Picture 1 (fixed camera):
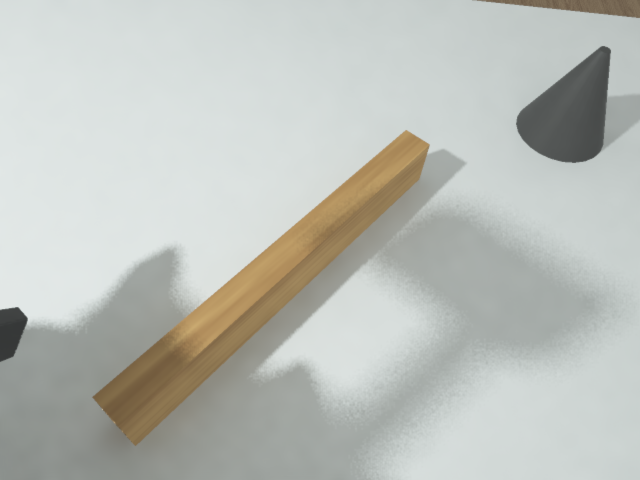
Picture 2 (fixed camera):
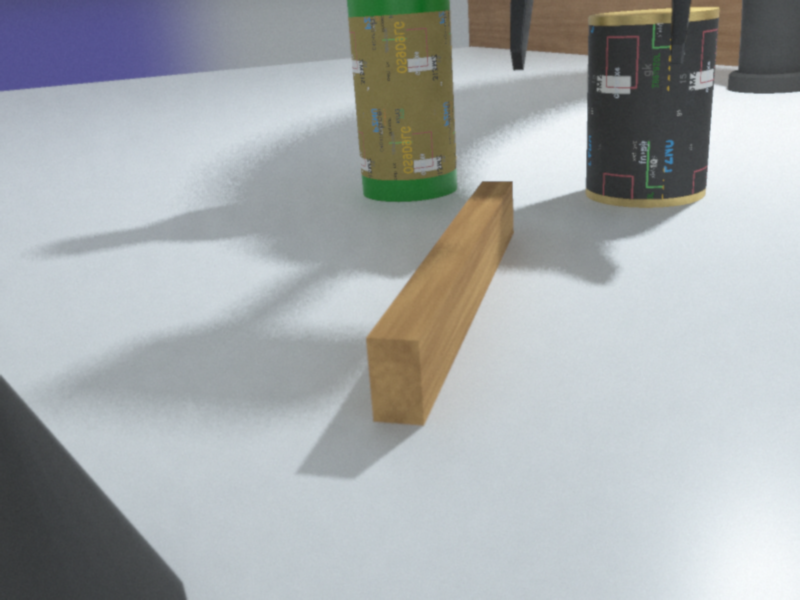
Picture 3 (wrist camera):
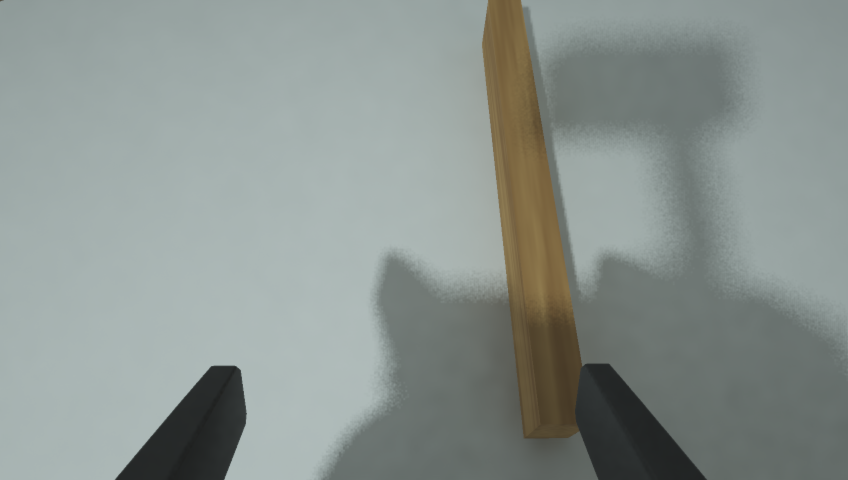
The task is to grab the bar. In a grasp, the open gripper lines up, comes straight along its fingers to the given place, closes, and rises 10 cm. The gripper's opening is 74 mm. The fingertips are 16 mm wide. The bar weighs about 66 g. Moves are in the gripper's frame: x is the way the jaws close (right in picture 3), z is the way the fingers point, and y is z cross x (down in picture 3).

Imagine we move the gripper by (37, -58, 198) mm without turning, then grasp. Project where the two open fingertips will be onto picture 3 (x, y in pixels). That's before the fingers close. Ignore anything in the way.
(411, 68) and (549, 69)

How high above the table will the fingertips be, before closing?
9 mm

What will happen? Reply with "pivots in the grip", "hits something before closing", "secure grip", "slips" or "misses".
secure grip

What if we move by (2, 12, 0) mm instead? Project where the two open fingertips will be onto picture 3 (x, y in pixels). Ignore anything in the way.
(256, 435) and (578, 433)

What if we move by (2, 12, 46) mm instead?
(299, 332) and (538, 331)

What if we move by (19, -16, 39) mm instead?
(347, 257) and (610, 257)
